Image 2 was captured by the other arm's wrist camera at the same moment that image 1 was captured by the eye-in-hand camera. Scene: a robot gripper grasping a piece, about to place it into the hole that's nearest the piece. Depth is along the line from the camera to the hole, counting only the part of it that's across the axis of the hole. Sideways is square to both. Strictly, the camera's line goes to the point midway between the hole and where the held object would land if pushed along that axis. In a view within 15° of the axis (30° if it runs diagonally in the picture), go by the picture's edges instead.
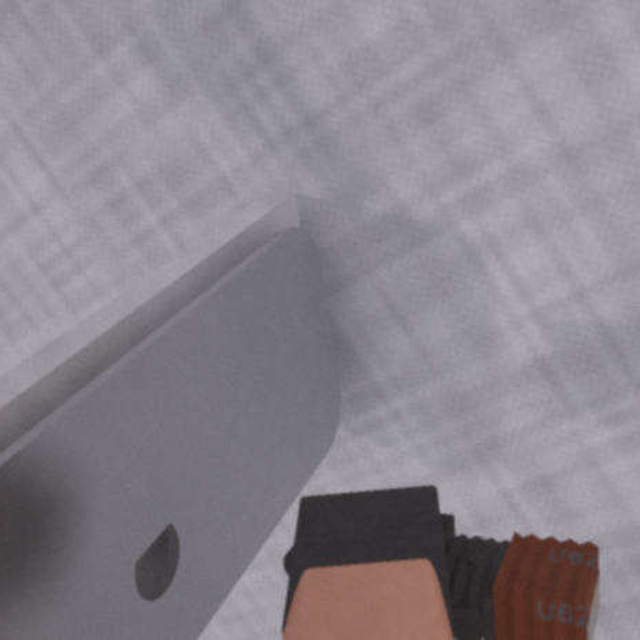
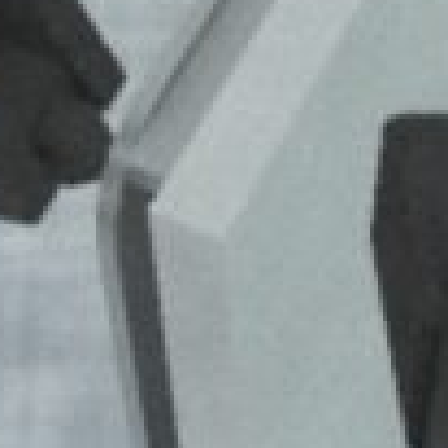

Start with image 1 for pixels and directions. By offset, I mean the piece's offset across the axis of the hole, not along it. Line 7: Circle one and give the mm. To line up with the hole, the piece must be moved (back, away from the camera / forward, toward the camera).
Forward, toward the camera, 3.3 mm
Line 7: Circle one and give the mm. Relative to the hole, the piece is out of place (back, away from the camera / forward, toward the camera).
Back, away from the camera, 3.3 mm
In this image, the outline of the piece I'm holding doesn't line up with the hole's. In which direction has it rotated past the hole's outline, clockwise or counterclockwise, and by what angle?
Clockwise, 5.7°.
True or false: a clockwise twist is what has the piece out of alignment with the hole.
True
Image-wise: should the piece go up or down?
Down
